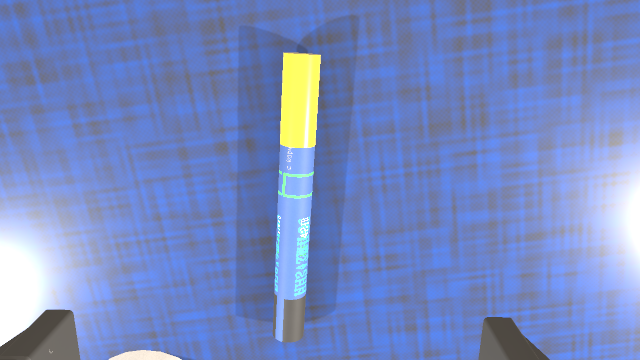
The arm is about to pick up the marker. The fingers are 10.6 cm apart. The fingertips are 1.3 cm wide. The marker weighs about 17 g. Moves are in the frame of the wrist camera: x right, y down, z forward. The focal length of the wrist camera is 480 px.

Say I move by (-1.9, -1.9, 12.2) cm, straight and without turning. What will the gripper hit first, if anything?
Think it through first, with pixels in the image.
Path of the gripper's tip: (278, 339) to (262, 223)
Height above the table: 11.4 cm to -0.9 cm
After 11.6 cm, a finger hits the table at (370, 215).
Answer: The table

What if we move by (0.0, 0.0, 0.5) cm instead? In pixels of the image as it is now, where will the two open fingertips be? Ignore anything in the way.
(87, 329) and (473, 336)

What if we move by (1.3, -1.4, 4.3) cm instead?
(177, 256) and (476, 261)

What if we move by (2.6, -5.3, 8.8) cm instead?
(234, 153) and (471, 157)
